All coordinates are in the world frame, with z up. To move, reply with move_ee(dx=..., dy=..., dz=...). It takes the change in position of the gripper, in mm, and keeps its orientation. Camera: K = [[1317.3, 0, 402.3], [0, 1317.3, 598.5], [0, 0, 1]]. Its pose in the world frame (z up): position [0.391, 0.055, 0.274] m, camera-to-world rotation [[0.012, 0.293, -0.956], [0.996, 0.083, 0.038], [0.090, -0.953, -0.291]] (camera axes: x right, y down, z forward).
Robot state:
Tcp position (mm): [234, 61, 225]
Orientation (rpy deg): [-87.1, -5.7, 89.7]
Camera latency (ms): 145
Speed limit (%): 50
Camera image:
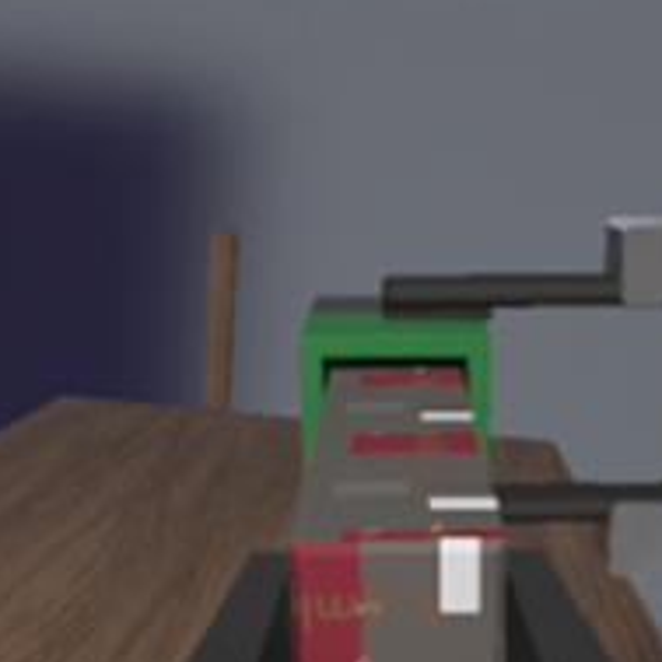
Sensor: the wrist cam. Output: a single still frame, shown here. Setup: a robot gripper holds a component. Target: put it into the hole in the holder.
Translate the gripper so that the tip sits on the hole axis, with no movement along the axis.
move_ee(dx=0, dy=0, dz=0)
